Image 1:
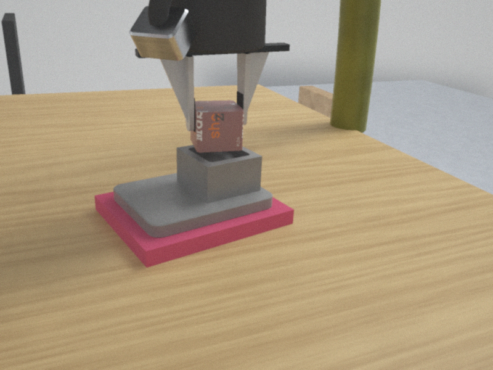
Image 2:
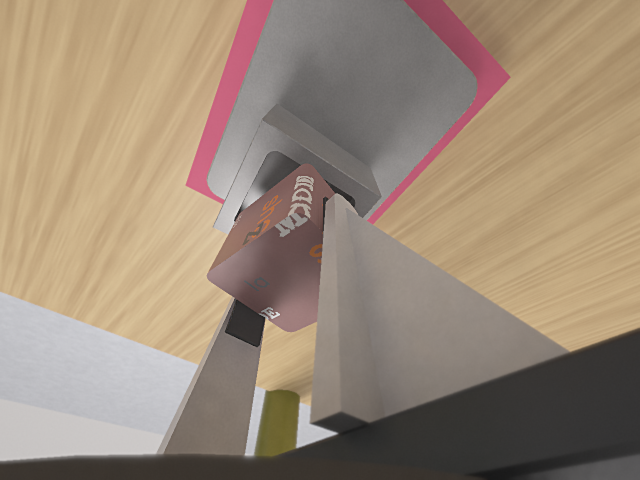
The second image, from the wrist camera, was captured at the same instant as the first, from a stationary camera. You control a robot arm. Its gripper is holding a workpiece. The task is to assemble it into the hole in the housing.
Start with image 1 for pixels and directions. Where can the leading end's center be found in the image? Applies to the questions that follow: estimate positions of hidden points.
(215, 144)
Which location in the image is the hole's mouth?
(218, 151)
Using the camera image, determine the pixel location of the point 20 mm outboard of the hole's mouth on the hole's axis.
(219, 129)
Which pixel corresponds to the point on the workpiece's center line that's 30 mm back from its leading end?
(216, 111)
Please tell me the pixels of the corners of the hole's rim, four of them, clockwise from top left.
(186, 148), (226, 141), (251, 154), (210, 162)
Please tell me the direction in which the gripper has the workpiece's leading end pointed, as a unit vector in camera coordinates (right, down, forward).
[-0.04, 0.92, 0.38]
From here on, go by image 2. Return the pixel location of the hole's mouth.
(293, 213)
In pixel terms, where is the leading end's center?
(302, 224)
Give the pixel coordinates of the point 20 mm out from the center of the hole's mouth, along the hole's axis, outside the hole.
(287, 240)
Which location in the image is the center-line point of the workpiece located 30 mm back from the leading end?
(294, 274)
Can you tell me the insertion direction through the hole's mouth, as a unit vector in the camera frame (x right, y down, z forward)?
[0.00, -0.61, 0.80]
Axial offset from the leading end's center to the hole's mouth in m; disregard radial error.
0.0055 m
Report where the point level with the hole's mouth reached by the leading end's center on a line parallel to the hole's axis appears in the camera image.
(302, 217)
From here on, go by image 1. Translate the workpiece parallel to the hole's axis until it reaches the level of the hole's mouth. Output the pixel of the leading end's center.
(215, 150)
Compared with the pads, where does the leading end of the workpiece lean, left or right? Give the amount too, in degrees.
left, 2 degrees
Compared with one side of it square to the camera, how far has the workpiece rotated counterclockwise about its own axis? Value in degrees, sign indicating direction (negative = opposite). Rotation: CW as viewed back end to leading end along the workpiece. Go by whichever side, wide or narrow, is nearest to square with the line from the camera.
12
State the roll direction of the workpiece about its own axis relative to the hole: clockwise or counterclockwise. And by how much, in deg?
clockwise, 19 degrees
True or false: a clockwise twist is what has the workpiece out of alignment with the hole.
True
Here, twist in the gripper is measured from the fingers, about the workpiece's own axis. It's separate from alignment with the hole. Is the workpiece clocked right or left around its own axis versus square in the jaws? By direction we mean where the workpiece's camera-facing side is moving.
left
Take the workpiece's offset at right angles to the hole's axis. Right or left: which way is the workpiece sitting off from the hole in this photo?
left
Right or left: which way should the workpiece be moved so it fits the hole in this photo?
right
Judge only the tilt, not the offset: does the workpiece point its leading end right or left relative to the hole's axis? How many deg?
0 degrees
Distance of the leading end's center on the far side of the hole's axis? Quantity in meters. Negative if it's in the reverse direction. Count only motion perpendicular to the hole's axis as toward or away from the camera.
0.0038
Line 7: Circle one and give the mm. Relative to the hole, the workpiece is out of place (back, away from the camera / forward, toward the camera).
Back, away from the camera, 3.8 mm
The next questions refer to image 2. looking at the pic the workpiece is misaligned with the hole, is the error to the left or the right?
to the right
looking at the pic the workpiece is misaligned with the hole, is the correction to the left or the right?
to the left
